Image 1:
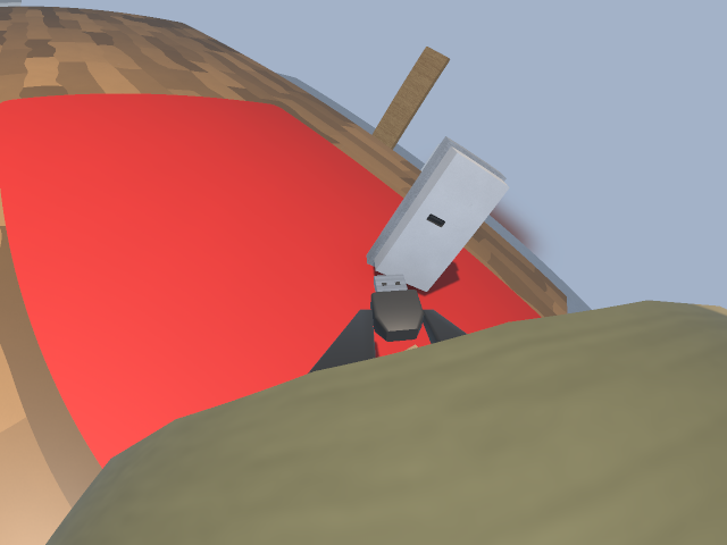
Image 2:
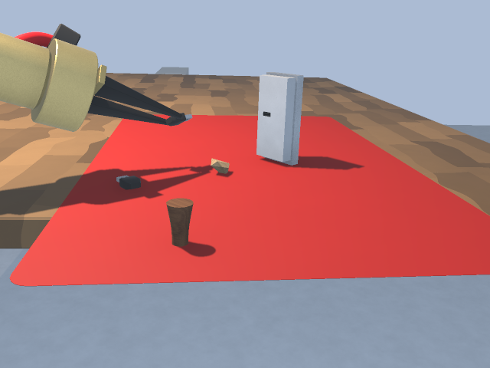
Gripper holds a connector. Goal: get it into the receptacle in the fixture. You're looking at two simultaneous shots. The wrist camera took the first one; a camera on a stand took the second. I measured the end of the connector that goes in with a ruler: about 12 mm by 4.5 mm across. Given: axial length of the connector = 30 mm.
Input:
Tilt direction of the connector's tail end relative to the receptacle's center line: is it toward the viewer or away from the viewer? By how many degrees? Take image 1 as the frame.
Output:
Away, 3°
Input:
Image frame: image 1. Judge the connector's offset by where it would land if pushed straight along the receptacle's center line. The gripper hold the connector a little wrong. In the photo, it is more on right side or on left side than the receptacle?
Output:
Left side
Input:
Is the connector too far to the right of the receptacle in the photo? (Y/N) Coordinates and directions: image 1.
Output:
N
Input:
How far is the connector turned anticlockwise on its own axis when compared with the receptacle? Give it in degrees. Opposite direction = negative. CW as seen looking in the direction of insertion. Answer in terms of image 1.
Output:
28
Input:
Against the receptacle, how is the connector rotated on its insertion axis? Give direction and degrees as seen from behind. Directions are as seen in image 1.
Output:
Anticlockwise 28°
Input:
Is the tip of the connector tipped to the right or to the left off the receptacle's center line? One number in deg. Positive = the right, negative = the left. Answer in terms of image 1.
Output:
-3
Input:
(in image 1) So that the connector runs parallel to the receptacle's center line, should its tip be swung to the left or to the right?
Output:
Right
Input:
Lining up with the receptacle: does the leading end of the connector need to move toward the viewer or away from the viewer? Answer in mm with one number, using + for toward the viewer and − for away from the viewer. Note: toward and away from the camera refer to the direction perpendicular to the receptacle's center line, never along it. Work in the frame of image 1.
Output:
-31.9
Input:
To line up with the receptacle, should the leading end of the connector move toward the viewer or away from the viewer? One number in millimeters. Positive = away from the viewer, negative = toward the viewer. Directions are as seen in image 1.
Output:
31.9
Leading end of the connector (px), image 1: [388, 278]
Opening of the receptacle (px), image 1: [436, 220]
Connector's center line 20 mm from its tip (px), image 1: [396, 314]
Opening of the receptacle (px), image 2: [266, 114]
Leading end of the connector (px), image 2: [189, 117]
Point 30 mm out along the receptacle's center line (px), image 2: [249, 116]
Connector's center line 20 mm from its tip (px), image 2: [175, 119]
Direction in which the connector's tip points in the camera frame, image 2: [0.68, -0.20, 0.70]
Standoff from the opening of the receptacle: 83.7 mm
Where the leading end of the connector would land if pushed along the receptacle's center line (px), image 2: [241, 111]
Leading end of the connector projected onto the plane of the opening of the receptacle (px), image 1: [374, 193]
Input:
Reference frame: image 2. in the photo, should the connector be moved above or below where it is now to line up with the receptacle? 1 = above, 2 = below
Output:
2
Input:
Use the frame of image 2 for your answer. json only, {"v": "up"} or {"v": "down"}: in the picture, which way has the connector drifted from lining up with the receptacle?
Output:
{"v": "up"}
